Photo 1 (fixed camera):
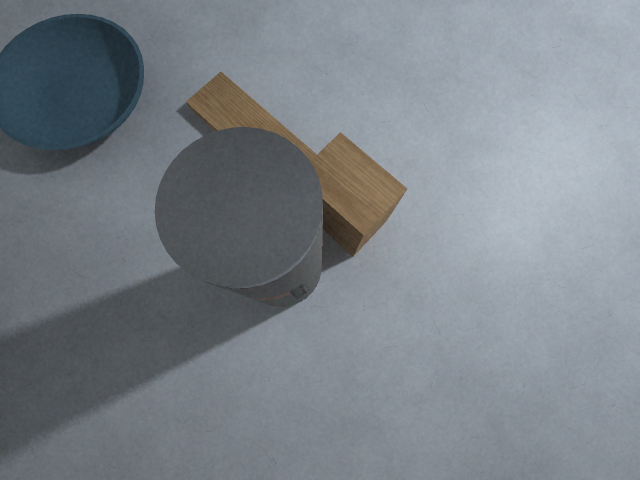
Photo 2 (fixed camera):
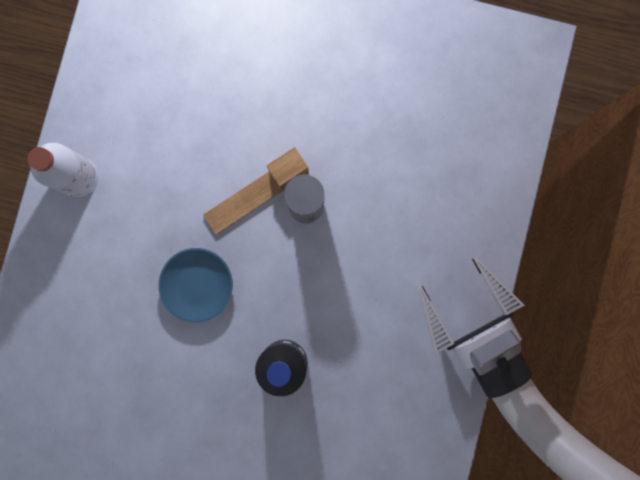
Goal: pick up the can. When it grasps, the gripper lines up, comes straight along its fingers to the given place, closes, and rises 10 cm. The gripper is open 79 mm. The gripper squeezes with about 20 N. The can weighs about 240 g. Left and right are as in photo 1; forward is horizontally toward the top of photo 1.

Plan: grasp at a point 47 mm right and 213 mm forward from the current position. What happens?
It's held firmly, and lifts cleanly.
